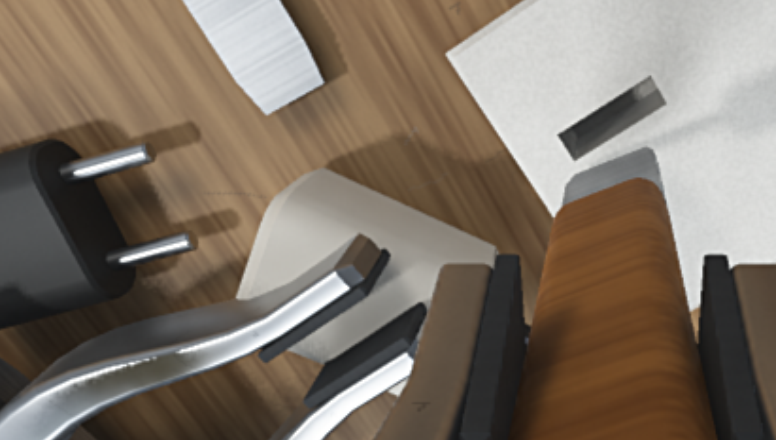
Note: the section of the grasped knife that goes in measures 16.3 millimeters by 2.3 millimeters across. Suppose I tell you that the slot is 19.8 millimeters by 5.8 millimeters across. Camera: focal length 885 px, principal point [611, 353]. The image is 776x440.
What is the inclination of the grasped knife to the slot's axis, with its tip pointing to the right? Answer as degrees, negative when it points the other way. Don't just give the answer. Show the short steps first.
Tip at [611, 163]
50 mm back along its center line: [611, 251]
If it were straight, that would be at [611, 251]
The difference has a component of 0.0 px to the right
At about 7.74 px/mm, that's 0.0 / 7.74 = 0.0 mm
Its tail end leans asin(0.0 / 50) = 0° that way
=> 0

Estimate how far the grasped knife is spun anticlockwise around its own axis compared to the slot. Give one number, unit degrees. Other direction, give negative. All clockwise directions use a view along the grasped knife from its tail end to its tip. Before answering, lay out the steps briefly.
Across its tip, its midline runs from [576, 176] to [647, 149]
Matched to the slot, that would run from [579, 182] to [644, 142]
So it's rolled about 10° clockwise
=> -10

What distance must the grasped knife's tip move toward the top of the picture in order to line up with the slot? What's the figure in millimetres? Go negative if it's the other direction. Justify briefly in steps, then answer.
Tip at [611, 163], slot at [611, 119]
Gap along the axis ≈ 3.5 mm
Pushed straight in, it lands at [611, 158]
Its miss has a component of 39.3 px toward the bottom of the picture
Scale that way ≈ 5.53 px/mm
Offset = 39.3 / 5.53 = 7.1 mm
=> 7.1

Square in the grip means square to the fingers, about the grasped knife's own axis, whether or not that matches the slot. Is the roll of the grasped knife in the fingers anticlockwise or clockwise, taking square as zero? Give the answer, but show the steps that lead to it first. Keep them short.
Across its tip, its midline runs from [576, 176] to [647, 149]
Square in the fingers, that would run from [573, 163] to [650, 163]
So it's rolled about 21° anticlockwise
=> anticlockwise
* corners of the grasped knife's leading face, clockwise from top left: [575, 173], [646, 146], [648, 152], [577, 179]
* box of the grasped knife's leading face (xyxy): [575, 146, 648, 179]
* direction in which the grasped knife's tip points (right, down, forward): [0.00, -0.42, 0.91]
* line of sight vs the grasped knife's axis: 13 degrees
